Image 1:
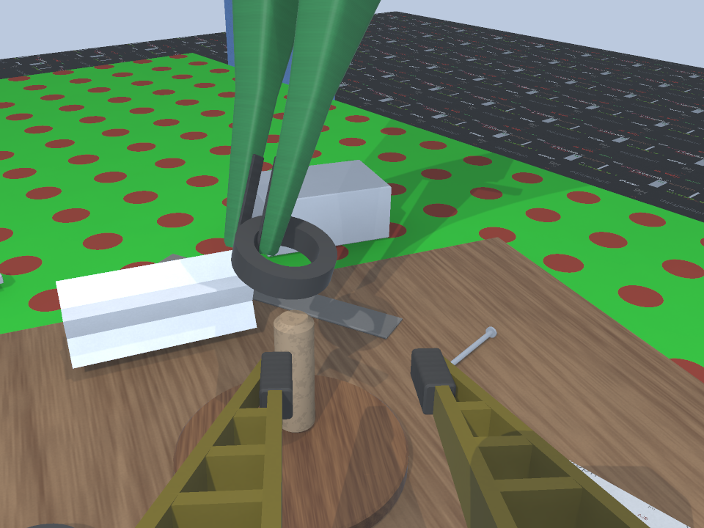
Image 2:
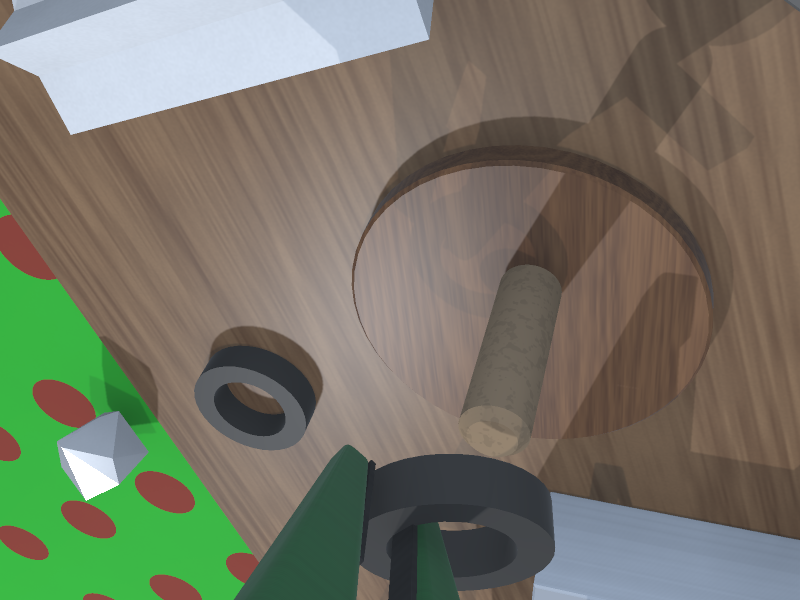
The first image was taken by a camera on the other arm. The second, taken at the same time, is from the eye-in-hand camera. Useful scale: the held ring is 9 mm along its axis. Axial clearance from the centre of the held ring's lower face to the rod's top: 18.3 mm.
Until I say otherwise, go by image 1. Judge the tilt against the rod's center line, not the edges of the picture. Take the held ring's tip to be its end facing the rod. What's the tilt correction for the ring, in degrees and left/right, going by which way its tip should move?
12° right

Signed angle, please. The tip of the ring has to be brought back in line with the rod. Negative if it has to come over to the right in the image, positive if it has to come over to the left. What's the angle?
-12°

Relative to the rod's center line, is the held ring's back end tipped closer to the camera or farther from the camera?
Closer

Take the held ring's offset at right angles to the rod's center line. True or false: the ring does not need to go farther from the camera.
True

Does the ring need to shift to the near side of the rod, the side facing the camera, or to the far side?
near
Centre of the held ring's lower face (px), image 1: (281, 265)
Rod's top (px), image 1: (293, 317)
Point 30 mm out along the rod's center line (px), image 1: (291, 238)
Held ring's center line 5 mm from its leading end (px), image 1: (284, 254)
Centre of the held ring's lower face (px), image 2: (451, 502)
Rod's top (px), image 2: (492, 439)
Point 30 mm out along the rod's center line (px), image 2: (456, 576)
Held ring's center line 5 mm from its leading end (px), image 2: (451, 529)
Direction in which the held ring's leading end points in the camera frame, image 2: [0.04, -0.77, 0.63]
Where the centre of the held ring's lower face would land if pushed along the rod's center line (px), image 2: (473, 424)
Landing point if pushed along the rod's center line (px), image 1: (283, 312)

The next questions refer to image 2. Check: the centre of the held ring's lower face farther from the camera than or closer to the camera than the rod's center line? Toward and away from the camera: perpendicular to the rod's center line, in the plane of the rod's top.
Closer

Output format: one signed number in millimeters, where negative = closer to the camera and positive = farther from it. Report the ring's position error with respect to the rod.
-2.7
